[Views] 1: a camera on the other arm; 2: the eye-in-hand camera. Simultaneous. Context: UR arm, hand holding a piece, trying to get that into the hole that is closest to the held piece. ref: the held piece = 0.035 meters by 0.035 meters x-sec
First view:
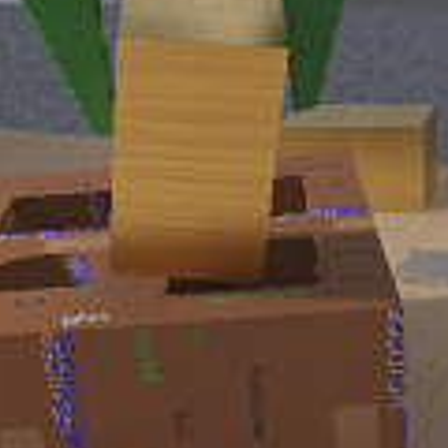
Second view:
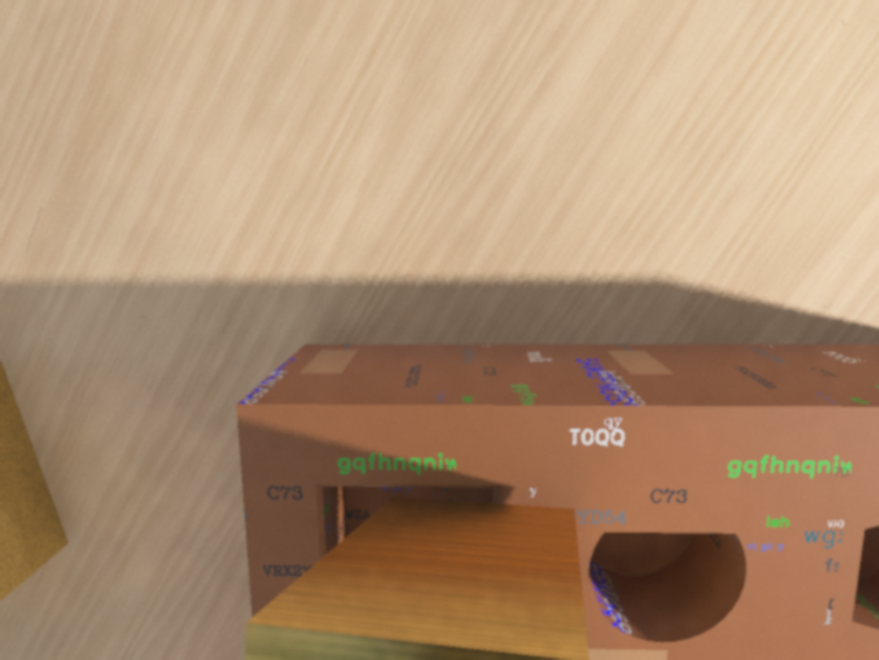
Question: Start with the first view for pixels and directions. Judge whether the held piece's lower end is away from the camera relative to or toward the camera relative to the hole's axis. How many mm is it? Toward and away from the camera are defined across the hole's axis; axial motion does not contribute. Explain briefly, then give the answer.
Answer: The first view: tip at (187, 237), hole at (246, 261)
The second view: tip at (479, 594), hole at (411, 570)
Let g be the gap along the axis, d the offset away from the first view's camera, and s the offset to the right in the first view
s ≈ -13.7 mm
In the first view it looks 6.8 mm out along the axis: 0.94 g + 0.35 d + 0.01 s = 6.8
In the second view it looks 2.7 mm out along the axis: 0.54 g + 0.83 d + 0.15 s = 2.7
Solving: g = 6.9 mm, d = 1.2 mm
Answer: 1.2 mm away

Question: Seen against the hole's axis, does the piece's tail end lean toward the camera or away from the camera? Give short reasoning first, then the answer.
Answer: If it were straight, the piece would be seen about 71° from end-on
It's seen about 57° from end-on
Its tail end leans 71 - 57 = 14° toward the camera, so its tip points away from the camera
Answer: toward

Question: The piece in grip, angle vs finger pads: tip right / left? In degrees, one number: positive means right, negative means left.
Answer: -12
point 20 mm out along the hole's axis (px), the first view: (239, 182)
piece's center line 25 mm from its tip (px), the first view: (194, 146)
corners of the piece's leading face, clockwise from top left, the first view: (120, 195), (258, 205), (261, 283), (109, 273)
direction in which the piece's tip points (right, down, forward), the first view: [-0.08, 0.81, 0.58]
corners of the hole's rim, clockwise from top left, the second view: (321, 488), (499, 489), (497, 648), (328, 645)
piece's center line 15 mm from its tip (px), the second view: (468, 629)
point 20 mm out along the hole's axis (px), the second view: (402, 637)
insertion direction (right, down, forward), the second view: [0.03, -0.19, 0.98]
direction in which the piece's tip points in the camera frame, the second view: [0.19, 0.04, 0.98]
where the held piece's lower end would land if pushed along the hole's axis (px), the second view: (478, 573)
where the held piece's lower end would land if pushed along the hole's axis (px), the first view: (189, 264)
